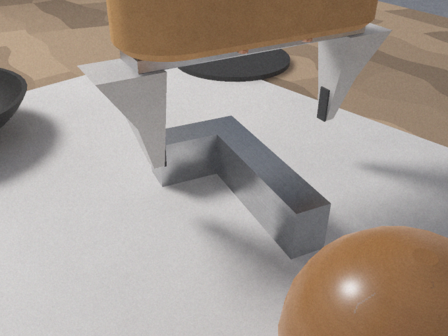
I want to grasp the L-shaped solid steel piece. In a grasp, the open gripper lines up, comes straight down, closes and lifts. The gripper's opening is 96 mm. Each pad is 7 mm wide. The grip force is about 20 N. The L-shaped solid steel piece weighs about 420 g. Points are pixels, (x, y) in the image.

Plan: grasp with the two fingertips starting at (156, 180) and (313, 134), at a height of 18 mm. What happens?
It's held firmly, and lifts cleanly.
